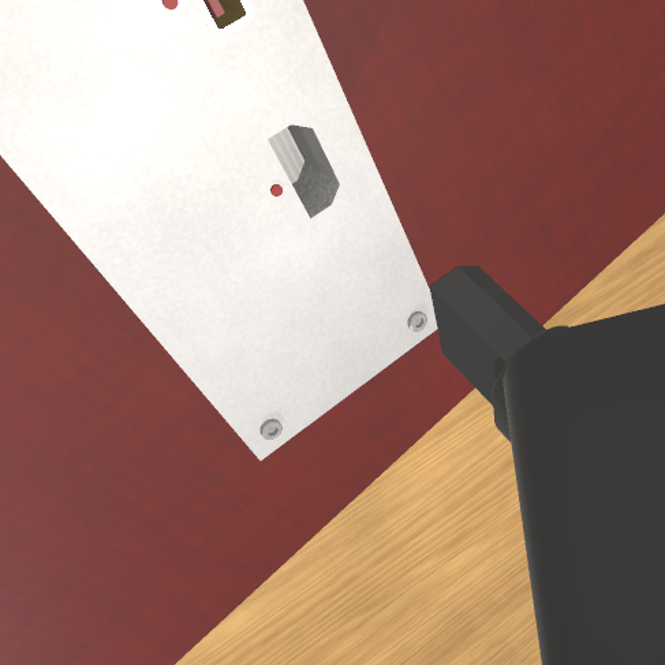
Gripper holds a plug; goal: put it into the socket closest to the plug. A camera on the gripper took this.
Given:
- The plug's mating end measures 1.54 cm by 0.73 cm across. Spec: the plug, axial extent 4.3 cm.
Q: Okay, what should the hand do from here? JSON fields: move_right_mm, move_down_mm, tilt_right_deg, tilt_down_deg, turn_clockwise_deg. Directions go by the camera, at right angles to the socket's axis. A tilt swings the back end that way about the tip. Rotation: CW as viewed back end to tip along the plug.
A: {"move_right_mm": 1.6, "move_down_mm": -4.0, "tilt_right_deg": -6, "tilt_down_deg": -17, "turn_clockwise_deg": -2}
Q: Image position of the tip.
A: (457, 305)
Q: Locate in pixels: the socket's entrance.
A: (308, 168)
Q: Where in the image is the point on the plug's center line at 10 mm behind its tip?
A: (507, 355)
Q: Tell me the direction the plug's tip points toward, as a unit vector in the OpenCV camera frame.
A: [-0.63, -0.66, 0.40]
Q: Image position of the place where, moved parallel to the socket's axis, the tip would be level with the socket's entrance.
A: (303, 193)
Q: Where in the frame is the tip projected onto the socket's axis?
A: (467, 274)
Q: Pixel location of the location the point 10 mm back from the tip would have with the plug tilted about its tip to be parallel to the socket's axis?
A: (504, 339)
